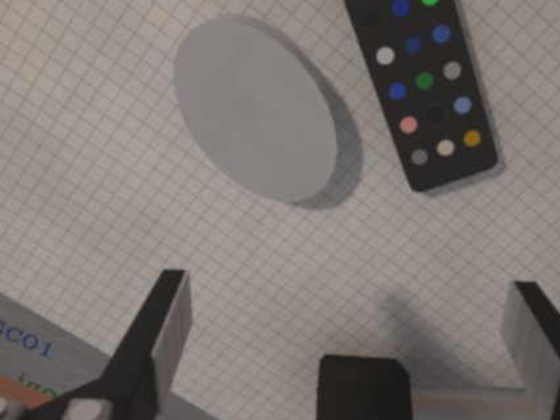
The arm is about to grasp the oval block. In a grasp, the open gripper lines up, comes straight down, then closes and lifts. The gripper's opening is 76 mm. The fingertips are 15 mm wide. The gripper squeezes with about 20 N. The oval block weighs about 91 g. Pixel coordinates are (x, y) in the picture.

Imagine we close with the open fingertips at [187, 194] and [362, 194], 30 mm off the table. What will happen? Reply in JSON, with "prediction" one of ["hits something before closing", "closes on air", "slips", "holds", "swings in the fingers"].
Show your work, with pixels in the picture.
Way in: clear.
Between the pads: nothing. They close 3 mm short of it.
Answer: {"prediction": "closes on air"}
